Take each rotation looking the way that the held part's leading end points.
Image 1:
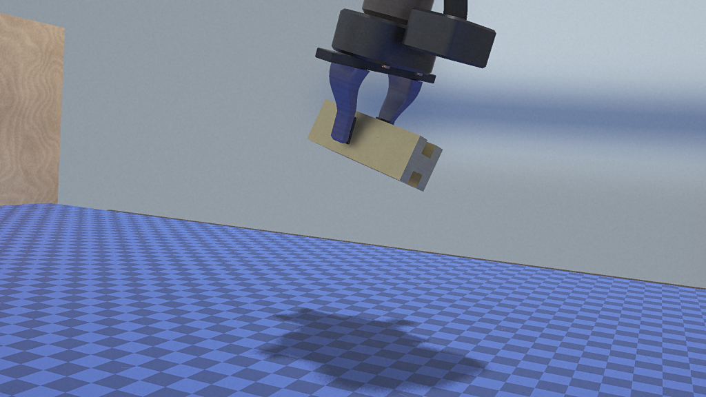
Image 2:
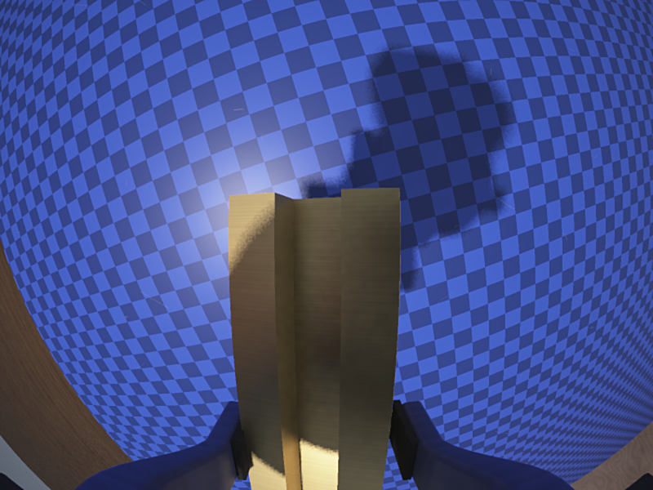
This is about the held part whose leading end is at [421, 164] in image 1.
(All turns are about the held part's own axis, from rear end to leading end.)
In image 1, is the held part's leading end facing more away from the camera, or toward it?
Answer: toward

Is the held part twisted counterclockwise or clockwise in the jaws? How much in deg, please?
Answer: counterclockwise, 14.7 degrees

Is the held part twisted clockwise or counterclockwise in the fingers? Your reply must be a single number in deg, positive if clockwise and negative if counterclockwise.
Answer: -14.7
